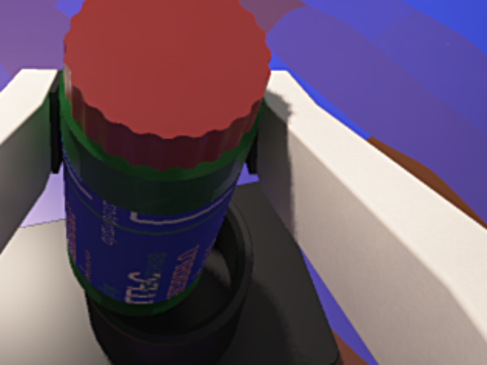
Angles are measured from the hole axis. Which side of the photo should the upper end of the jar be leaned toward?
The left.
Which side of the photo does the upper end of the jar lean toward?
The right.
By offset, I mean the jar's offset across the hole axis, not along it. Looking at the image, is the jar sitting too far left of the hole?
Yes
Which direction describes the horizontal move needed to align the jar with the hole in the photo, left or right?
Right
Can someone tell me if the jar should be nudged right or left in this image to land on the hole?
It should be nudged right.
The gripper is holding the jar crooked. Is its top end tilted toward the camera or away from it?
toward
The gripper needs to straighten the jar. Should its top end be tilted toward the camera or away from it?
away
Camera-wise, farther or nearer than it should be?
Farther
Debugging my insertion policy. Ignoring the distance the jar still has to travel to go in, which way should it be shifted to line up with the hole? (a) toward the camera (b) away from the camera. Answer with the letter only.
a
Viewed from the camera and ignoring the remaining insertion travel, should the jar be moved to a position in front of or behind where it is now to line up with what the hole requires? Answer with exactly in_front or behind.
in_front
